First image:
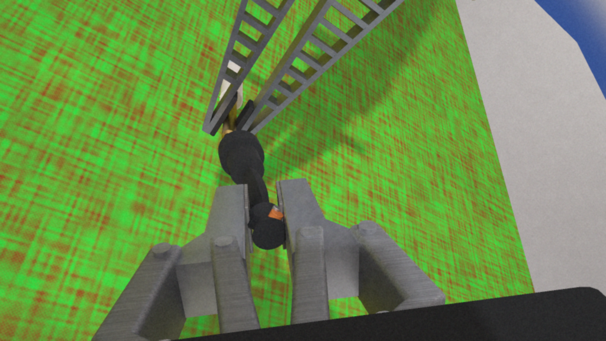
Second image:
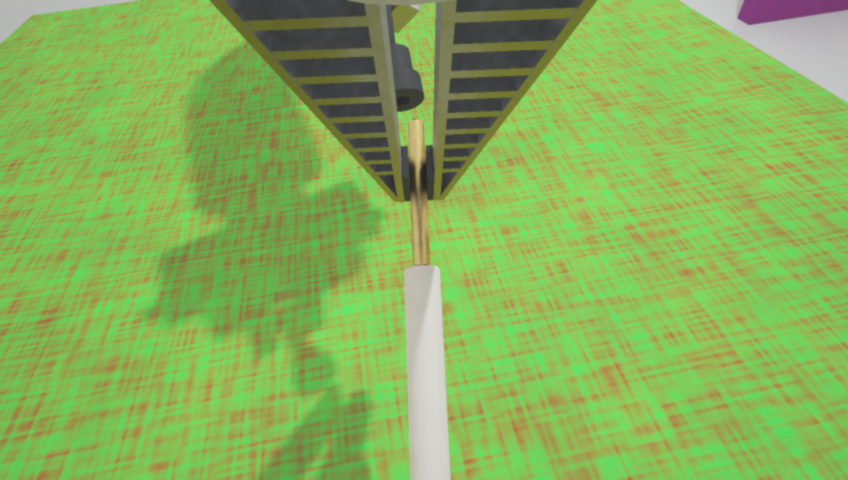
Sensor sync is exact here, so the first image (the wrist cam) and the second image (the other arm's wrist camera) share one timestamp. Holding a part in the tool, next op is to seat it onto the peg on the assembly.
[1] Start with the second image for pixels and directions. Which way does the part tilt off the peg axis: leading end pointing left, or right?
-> right
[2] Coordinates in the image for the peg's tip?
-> (415,121)
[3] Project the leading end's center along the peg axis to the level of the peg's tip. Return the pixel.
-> (403,121)
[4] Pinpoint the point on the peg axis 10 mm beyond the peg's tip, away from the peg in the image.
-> (414,98)
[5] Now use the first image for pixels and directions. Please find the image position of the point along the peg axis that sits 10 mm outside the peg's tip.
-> (228,146)
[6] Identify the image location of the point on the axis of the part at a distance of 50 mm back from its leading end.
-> (262,211)
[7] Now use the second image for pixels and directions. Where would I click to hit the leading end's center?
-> (402,101)
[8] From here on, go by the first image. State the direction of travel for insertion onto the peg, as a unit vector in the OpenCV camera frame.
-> [-0.13, -0.42, 0.90]
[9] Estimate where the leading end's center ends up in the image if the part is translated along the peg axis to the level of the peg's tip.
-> (239,142)
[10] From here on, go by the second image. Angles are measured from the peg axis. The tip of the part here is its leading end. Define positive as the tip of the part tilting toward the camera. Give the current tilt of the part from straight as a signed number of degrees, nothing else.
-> -3
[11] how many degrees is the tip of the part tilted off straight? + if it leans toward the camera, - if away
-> -3°
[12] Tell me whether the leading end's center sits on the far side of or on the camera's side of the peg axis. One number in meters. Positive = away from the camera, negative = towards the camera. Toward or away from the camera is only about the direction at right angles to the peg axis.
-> -0.0006
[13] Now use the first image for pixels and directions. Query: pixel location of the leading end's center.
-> (239,149)
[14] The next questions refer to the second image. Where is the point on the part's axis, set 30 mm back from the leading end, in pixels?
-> (389,34)
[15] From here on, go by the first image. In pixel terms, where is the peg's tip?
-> (228,137)
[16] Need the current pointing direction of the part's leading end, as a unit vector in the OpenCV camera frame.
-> [-0.27, -0.43, 0.86]
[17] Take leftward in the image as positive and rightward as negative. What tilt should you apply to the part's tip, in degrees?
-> -8°
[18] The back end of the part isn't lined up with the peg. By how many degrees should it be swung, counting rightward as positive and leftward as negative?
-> -8°
